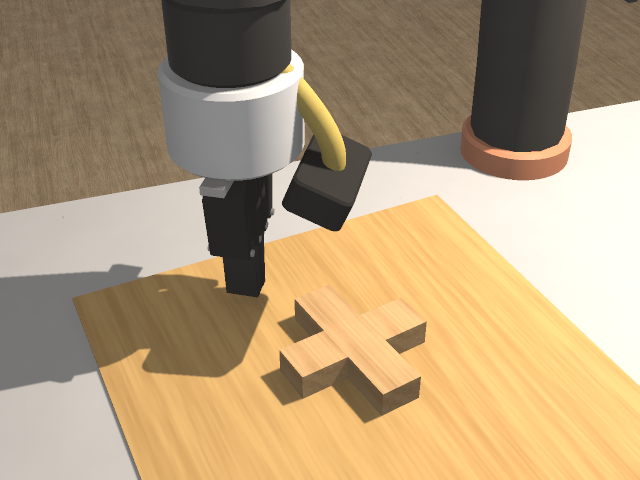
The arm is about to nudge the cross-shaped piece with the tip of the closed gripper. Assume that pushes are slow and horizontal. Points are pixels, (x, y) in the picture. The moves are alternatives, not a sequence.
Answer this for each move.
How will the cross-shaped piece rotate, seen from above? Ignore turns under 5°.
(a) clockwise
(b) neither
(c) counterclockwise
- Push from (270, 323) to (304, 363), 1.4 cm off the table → c
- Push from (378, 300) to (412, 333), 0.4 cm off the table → a
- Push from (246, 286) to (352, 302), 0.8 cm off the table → a
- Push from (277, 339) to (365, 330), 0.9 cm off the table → a
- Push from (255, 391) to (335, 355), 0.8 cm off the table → b
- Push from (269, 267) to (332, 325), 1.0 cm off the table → b
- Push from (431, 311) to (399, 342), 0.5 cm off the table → a
